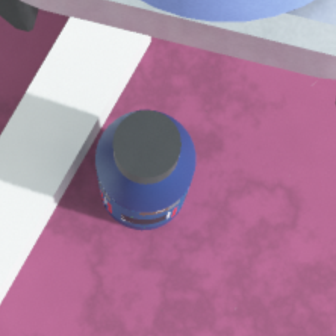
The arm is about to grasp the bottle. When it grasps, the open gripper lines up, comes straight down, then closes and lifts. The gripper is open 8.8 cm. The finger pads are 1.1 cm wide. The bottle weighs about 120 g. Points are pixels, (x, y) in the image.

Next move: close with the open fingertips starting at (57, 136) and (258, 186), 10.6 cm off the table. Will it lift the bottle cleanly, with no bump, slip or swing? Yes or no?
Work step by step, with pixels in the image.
Way in: clear.
The fingers overlap it by 2.1 cm from their tips.
Width at the pads: 2.9 cm
Once gripped, the pads press on it head-on.
Weight: about 120 g
Center of mass: (144, 170), 0.3 cm horizontally from the middle of where it's gripped
The pads can hold that.
Answer: Yes
